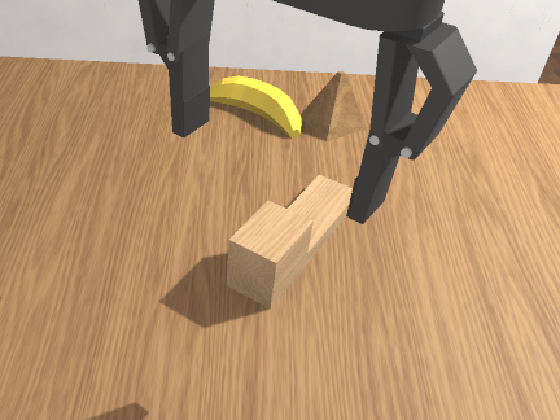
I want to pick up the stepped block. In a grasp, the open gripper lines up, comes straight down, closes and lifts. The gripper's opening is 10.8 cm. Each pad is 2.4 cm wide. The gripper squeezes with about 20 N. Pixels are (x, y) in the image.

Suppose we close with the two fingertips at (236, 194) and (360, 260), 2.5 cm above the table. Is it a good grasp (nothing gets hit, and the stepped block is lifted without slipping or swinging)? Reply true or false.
true
